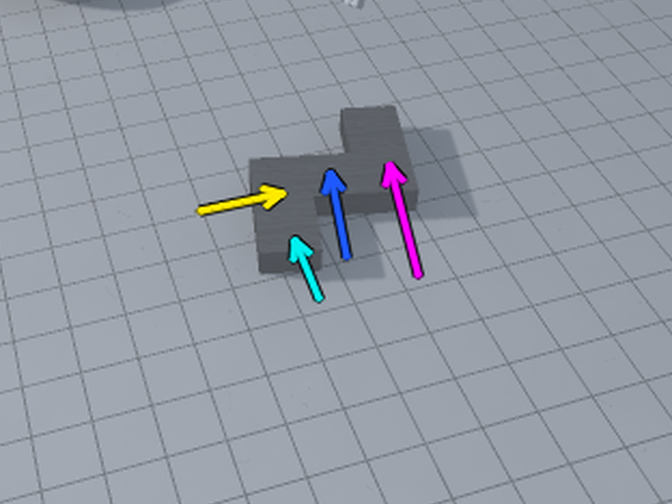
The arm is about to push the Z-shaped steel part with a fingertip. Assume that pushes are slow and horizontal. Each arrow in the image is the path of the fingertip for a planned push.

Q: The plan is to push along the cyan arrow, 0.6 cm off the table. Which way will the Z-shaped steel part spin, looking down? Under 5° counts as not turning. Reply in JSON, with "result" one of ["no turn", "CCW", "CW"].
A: {"result": "CW"}
